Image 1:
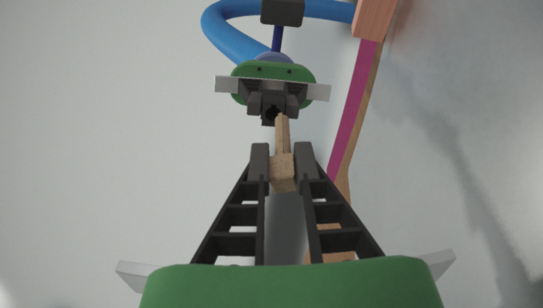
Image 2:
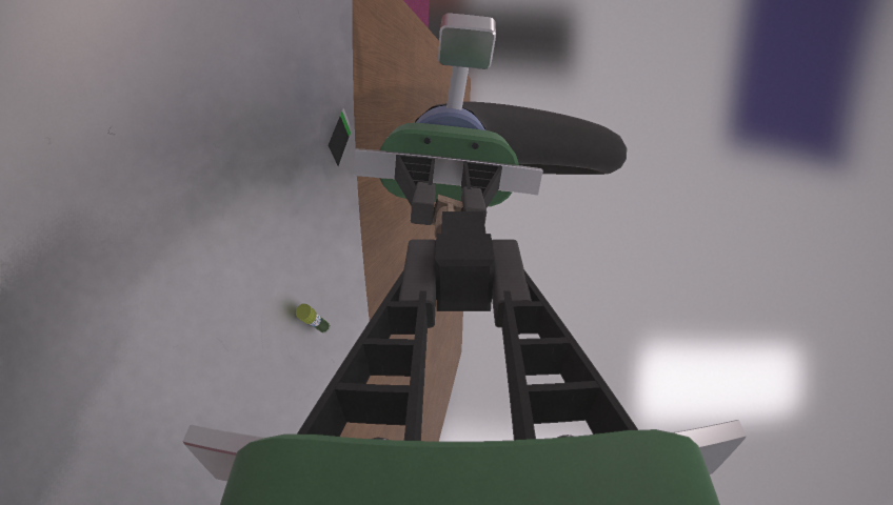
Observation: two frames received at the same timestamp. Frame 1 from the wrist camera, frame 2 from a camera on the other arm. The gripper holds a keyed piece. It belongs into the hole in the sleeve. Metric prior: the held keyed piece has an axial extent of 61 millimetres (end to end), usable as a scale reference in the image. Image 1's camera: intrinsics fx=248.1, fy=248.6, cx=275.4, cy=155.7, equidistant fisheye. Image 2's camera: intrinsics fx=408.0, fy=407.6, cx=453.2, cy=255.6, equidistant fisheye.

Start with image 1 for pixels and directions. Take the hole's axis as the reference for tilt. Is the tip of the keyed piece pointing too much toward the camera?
Yes

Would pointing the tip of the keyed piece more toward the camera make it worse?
Yes

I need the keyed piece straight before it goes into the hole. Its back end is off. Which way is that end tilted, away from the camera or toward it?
Away from the camera.

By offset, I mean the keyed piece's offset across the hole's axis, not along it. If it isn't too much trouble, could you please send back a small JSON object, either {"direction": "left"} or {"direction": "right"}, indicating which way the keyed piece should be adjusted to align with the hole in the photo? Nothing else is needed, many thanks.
{"direction": "left"}

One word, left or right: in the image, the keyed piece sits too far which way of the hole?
right

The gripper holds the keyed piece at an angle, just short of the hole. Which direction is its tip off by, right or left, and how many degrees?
Right, 2 degrees

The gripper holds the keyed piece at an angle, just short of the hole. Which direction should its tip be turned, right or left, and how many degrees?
Left, 2 degrees

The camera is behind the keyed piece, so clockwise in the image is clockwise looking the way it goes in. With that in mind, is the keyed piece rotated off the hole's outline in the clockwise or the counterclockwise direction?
It's rotated off in the counterclockwise direction.

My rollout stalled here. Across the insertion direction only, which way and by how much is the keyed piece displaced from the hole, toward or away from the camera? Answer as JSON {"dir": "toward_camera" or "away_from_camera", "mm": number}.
{"dir": "away_from_camera", "mm": 3.4}

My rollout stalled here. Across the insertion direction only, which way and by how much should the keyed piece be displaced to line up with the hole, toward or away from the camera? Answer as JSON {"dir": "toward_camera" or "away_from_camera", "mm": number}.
{"dir": "toward_camera", "mm": 3.4}
